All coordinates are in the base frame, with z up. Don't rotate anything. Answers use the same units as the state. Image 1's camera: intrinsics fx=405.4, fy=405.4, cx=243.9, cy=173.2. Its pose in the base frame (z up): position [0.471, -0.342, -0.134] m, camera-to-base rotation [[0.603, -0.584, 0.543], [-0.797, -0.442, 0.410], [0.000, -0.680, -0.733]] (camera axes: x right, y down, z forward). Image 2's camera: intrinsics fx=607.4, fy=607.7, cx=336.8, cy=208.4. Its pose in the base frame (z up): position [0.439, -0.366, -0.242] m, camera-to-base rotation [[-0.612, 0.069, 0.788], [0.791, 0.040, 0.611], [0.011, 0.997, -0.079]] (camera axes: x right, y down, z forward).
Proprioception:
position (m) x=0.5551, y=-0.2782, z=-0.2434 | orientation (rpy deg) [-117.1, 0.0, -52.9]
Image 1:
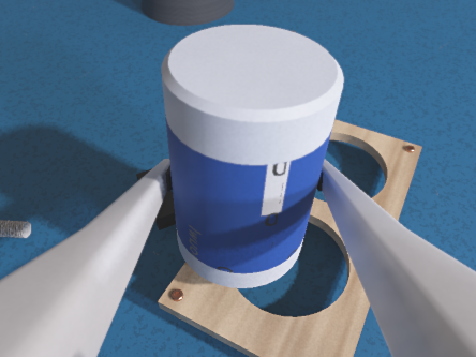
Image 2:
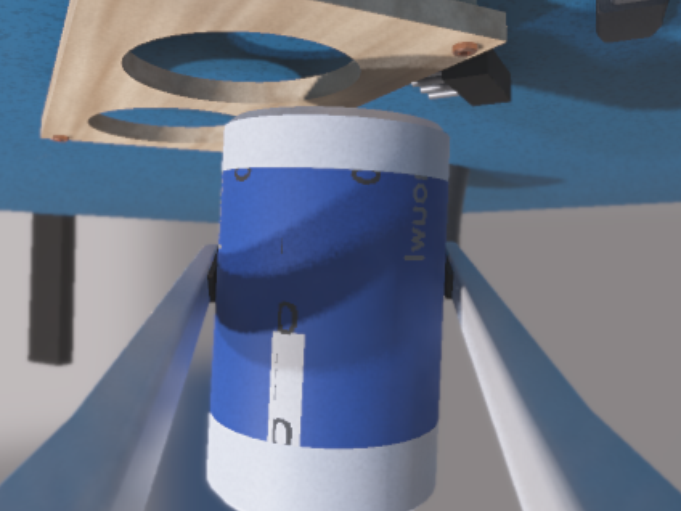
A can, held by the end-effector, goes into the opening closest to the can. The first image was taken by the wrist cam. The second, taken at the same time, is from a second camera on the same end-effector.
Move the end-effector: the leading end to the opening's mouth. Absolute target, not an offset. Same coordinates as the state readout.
x=0.5644, y=-0.2965, z=-0.2544
